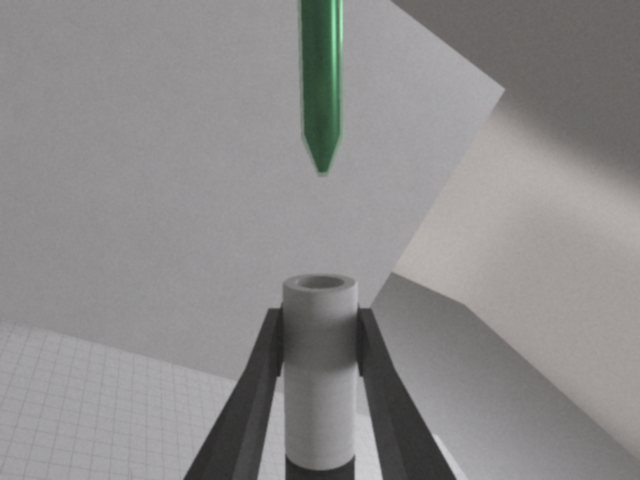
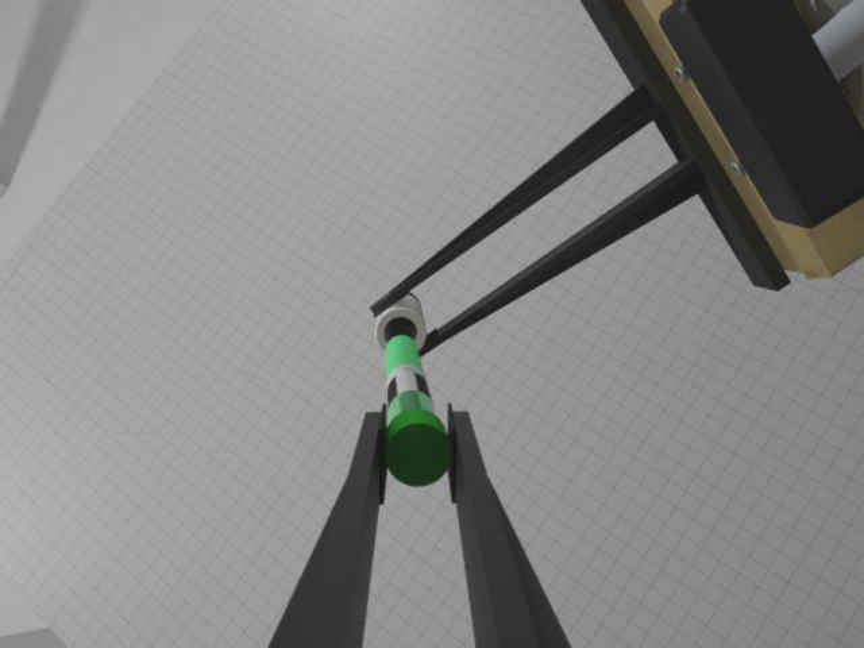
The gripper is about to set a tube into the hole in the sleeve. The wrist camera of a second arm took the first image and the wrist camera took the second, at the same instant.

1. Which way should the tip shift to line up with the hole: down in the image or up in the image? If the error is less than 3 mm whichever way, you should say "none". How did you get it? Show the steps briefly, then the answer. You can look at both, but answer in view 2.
Tip at (400, 345), hole at (400, 333)
Gap along the axis ≈ 23.5 mm
Pushed straight in, it lands at (400, 331)
Its miss has a component of 2.2 px up in the image
Scale that way ≈ 3.02 px/mm
Offset = 2.2 / 3.02 = 0.7 mm
Final answer: none
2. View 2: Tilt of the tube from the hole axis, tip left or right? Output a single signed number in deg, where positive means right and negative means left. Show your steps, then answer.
Tip at (400, 345)
50 mm back along its center line: (408, 390)
If it were straight, that would be at (400, 390)
The difference has a component of 7.2 px right
At about 4.6 px/mm, that's 7.2 / 4.6 = 1.6 mm
Its back end leans asin(1.6 / 50) = 2° that way, so its tip points left
Final answer: -2
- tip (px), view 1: (322, 176)
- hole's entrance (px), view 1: (319, 282)
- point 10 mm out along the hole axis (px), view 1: (319, 238)
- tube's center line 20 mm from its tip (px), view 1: (321, 78)
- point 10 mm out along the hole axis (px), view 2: (400, 339)
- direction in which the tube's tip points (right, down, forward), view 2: [-0.08, -0.17, 0.98]
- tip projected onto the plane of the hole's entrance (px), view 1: (322, 282)
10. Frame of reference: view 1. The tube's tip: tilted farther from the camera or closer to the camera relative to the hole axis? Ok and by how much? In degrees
1° farther
